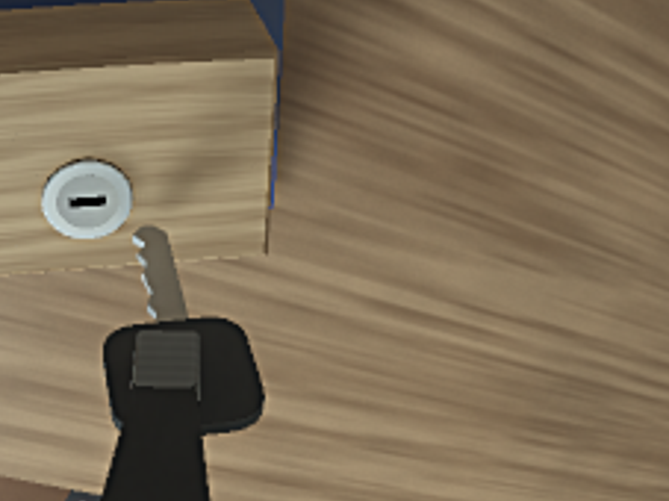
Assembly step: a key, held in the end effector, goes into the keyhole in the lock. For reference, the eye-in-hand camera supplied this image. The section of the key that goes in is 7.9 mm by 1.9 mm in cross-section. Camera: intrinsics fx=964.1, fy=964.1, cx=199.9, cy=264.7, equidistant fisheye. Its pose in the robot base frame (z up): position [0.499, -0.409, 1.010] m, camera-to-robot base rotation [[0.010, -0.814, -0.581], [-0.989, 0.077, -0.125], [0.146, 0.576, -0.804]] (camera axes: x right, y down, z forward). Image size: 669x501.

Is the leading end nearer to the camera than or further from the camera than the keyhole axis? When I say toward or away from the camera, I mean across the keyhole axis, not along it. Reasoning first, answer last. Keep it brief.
Leading end at (147, 229), keyhole at (87, 201)
Gap along the axis ≈ 1.8 mm
Pushed straight in, it lands at (146, 224)
Its miss has a component of 31.0 px further from the camera
Scale that way ≈ 3.81 px/mm
Offset = 31.0 / 3.81 = 8.1 mm
Answer: further
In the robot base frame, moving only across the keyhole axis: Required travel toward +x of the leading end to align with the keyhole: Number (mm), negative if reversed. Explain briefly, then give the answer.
Move to the right ≈ -12.2 mm, along [0.08, -1.00, 0.00]
Move further from the camera ≈ -8.1 mm, along [-1.00, -0.08, 0.00]
x: -12.2 × 0.08 + -8.1 × -1.0 = 7.1 mm
Answer: +7.1
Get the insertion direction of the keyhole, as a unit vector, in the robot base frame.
[0.00, 0.00, -1.00]
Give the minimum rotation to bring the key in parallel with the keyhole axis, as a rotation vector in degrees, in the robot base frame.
[-2, 3, 0]
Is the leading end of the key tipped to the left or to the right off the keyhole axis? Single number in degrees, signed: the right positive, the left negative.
-2
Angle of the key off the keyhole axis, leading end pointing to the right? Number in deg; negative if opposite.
-2
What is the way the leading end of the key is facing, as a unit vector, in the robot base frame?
[0.05, 0.03, -1.00]
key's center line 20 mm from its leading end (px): (160, 285)
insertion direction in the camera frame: [-0.15, -0.58, 0.80]
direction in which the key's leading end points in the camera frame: [-0.18, -0.61, 0.77]
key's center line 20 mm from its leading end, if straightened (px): (157, 282)
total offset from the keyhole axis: 14.6 mm
